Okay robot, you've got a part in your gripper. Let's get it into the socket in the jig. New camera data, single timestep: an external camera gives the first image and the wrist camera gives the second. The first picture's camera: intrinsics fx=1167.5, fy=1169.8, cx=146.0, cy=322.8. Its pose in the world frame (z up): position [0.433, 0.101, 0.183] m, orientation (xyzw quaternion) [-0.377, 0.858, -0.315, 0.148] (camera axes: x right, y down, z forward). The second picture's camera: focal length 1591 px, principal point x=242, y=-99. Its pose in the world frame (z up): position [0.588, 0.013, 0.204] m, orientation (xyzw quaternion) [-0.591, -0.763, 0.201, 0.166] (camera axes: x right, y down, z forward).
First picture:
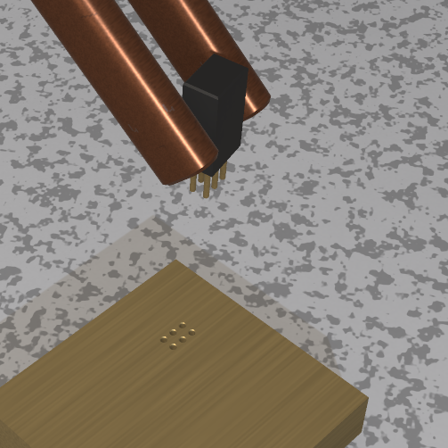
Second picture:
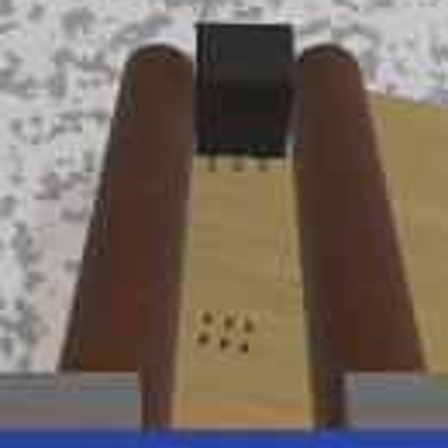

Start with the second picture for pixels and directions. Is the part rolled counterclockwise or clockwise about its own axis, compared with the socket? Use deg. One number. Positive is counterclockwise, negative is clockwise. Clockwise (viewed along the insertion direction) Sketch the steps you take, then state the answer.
Across its tip, its midline runs from x=208, y=155 to x=266, y=156
Matched to the socket, that would run from x=209, y=150 to x=265, y=162
So it's rolled about 12° counterclockwise
Final answer: 12

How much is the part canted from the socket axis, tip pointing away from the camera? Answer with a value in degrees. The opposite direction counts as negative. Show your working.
If it were straight, the part would be seen about 21° from end-on
It's seen about 24° from end-on
Its rear end leans 24 - 21 = 3° farther from the camera, so its tip points closer to the camera
Final answer: -3

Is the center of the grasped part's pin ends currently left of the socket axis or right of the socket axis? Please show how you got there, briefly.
Tip at x=237, y=156, socket at x=224, y=333
Gap along the axis ≈ 43.1 mm
Pushed straight in, it lands at x=232, y=283
Its miss has a component of 6.5 px right
Scale that way ≈ 8.2 px/mm
Offset = 6.5 / 8.2 = 0.8 mm
Final answer: Right

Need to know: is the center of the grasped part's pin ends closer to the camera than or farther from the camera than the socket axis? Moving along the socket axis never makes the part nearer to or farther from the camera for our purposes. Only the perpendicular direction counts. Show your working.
The second picture: tip at x=237, y=156, socket at x=224, y=333
The first picture: tip at x=207, y=183, socket at x=177, y=336
Let g be the gap along the axis, d the offset away from the second picture's camera, and s the offset to the right in the second picture
s ≈ 0.8 mm
In the second picture it looks 17.0 mm out along the axis: 0.26 g + 0.97 d - 0.01 s = 17.0
In the first picture it looks 24.7 mm out along the axis: 0.64 g - 0.42 d - 0.64 s = 24.7
Solving: g = 43.3 mm, d = 5.9 mm
Final answer: Farther
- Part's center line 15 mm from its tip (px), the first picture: x=213, y=113
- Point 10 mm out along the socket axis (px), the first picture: x=178, y=301
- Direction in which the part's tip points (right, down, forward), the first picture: [-0.01, 0.62, 0.78]
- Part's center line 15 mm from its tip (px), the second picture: x=242, y=89
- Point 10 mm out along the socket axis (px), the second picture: x=225, y=310
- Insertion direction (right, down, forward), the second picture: [-0.02, 0.50, 0.86]
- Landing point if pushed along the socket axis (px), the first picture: x=202, y=352

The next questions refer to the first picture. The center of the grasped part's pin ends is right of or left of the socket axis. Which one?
Right

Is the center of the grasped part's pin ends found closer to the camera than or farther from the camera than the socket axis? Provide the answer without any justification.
Closer

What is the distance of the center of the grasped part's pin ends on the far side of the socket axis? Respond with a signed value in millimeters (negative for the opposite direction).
-4.0
